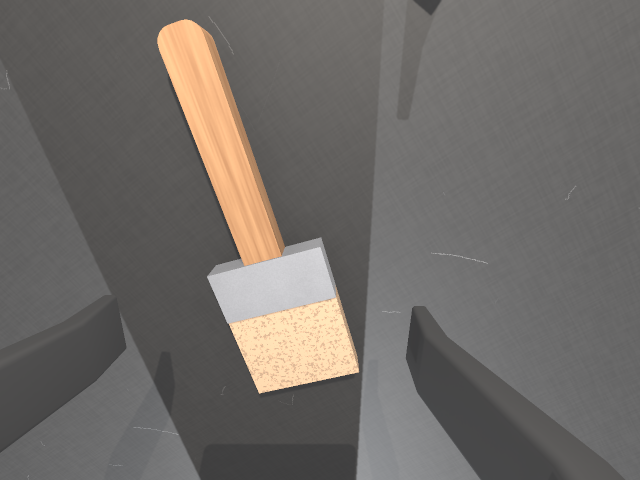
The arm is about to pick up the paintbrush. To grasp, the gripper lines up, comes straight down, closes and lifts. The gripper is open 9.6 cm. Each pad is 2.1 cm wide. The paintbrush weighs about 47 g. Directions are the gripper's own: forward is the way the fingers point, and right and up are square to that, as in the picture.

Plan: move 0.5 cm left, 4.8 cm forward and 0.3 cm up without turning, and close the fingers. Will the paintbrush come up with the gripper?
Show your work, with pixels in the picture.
Open fingertips: (170, 259) and (375, 266)
Their height above the table: 0.8 cm
Way in: clear.
The fingers overlap it by 0.5 cm from their tips.
Width at the pads: 5.7 cm
Once gripped, the pads press on it about 10° from head-on.
Weight: about 47 g
Center of mass: (269, 266), 0.4 cm horizontally from the middle of where it's gripped
The pads can hold that.
Answer: Yes

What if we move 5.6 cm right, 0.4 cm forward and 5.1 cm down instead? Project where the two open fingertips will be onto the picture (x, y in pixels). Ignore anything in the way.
(291, 435) and (537, 446)

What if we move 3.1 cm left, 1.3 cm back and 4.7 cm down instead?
(36, 458) and (312, 470)

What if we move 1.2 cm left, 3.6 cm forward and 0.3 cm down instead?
(144, 281) and (362, 288)

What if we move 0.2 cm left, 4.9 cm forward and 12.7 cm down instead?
(203, 459) and (363, 466)

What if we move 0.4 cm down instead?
(123, 333) and (407, 344)

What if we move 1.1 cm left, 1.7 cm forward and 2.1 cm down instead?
(127, 342) and (364, 351)

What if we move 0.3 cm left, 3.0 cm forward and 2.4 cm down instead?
(163, 330) and (380, 338)
